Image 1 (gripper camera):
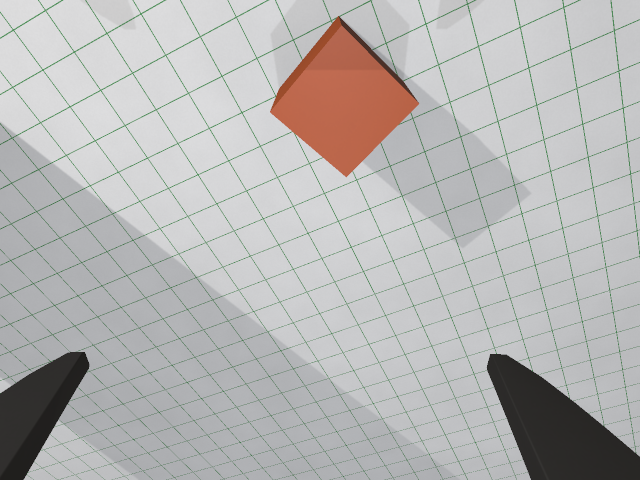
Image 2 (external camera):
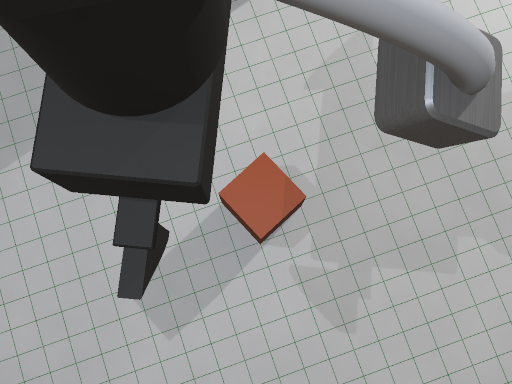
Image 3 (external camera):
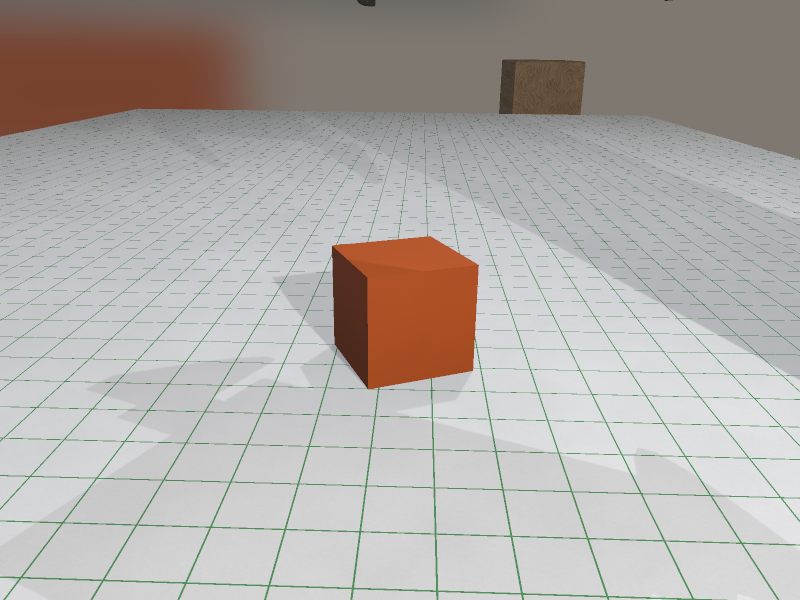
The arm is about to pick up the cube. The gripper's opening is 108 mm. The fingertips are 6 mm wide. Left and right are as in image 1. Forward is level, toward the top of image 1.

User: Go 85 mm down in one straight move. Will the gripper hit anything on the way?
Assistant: No
